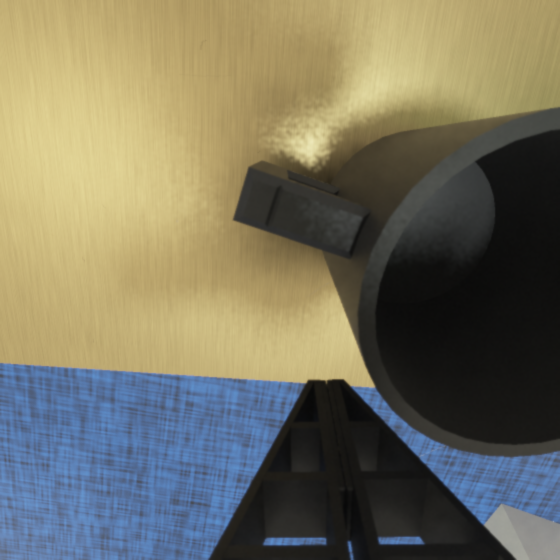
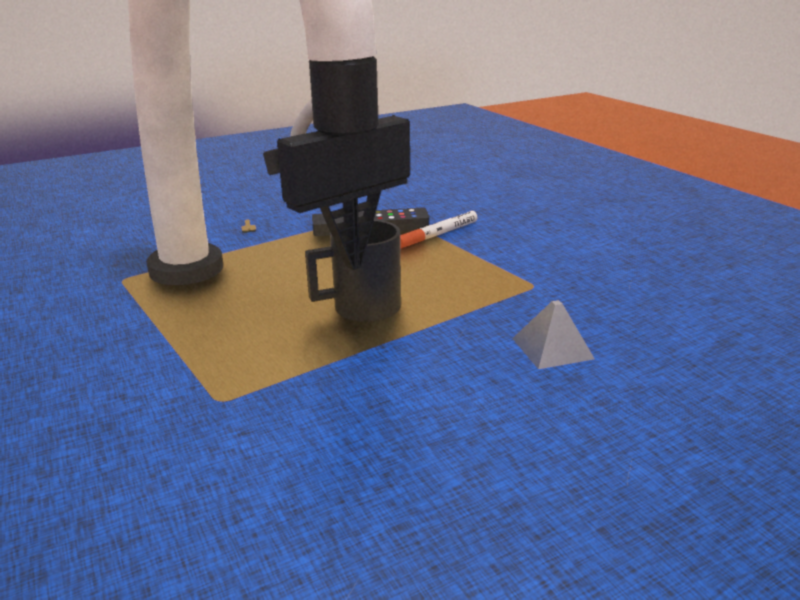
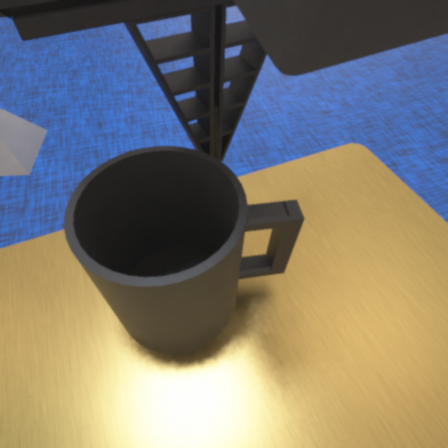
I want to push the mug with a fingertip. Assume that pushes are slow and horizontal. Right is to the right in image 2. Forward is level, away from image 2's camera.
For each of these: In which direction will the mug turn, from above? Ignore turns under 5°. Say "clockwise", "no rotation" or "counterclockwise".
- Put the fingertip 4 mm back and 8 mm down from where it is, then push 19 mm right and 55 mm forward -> counterclockwise
